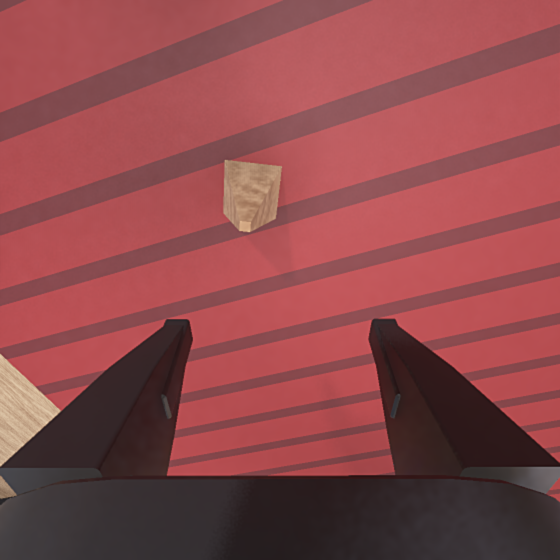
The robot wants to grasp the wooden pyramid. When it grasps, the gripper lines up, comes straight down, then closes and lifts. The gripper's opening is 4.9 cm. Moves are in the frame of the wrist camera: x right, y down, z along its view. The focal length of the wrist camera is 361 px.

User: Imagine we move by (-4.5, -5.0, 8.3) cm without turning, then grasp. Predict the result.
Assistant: A finger hits the wooden pyramid on the way in.

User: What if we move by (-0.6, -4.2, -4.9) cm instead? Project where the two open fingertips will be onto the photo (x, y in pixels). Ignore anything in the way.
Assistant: (65, 81) and (413, 79)

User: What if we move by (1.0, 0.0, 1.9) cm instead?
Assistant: (236, 321) and (385, 321)
